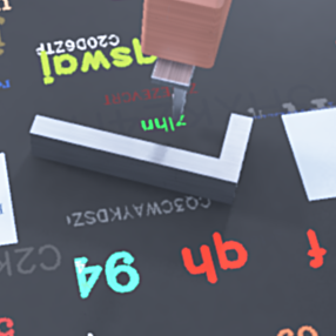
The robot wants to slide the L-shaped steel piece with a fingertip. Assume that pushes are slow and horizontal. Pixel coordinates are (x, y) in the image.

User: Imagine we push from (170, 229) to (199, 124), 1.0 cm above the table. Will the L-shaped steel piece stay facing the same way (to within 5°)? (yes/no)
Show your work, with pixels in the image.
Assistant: In the image, it goes mostly up.
The center of mass is at (155, 157).
The push's line passes right of the center of mass.
Pushing up, right of the center of mass, turns it counterclockwise.
Answer: no
